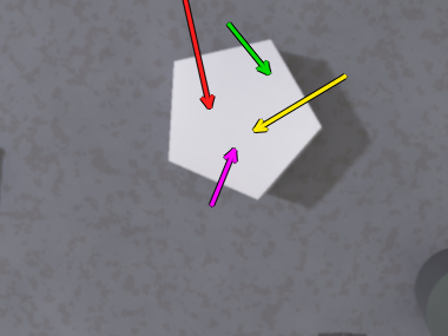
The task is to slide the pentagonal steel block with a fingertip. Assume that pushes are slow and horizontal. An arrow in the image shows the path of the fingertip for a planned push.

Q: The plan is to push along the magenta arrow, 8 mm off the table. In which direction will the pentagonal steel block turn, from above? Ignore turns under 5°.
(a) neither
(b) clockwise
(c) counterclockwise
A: a
